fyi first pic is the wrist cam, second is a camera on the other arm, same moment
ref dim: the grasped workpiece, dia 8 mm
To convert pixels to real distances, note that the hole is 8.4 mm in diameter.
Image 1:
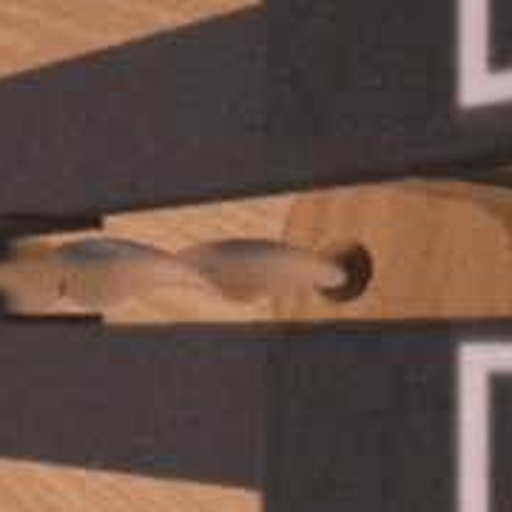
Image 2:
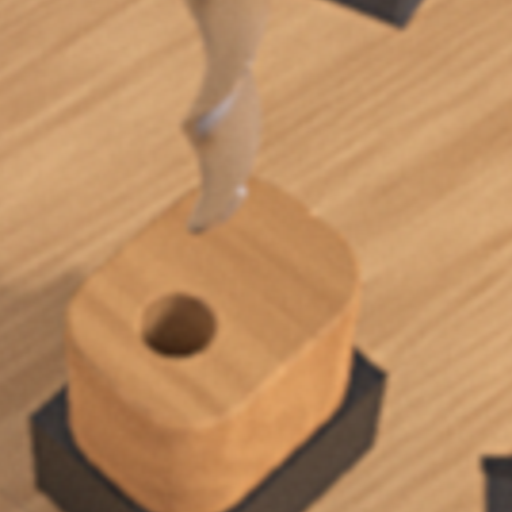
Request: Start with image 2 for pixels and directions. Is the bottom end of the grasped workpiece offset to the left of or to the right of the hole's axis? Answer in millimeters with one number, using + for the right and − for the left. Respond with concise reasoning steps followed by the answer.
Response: Leading end at (216, 209), hole at (177, 324)
Gap along the axis ≈ 12.9 mm
Pushed straight in, it lands at (212, 277)
Its miss has a component of 34.0 px to the right
Scale that way ≈ 9.23 px/mm
Offset = 34.0 / 9.23 = 3.7 mm
So: 3.7

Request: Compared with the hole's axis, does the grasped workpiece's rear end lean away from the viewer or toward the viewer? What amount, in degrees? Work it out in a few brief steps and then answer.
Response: If it were straight, the grasped workpiece would be seen about 35° from end-on
It's seen about 32° from end-on
Its rear end leans 35 - 32 = 3° toward the viewer, so its leading end points away from the viewer
So: Toward, 3°

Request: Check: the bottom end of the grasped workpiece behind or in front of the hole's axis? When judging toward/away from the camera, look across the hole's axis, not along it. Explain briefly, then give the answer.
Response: Image 2: leading end at (216, 209), hole at (177, 324)
Image 1: leading end at (317, 270), hole at (340, 269)
Let g be the gap along the axis, d the offset away from image 2's camera, and s the offset to the right in image 2
s ≈ 3.7 mm
In image 2 it looks 12.0 mm out along the axis: 0.53 g + 0.85 d - 0.01 s = 12.0
In image 1 it looks 2.4 mm out along the axis: 0.62 g - 0.68 d - 0.39 s = 2.4
Solving: g = 12.9 mm, d = 6.1 mm
So: Behind

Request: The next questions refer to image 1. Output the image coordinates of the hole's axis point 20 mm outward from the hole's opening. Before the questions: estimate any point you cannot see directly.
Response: (223, 268)

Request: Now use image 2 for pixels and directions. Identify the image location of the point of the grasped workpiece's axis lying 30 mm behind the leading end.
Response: (224, 31)

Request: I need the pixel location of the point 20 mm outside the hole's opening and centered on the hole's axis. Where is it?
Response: (179, 217)

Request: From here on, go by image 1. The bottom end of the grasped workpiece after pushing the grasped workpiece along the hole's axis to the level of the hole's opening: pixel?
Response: (393, 270)
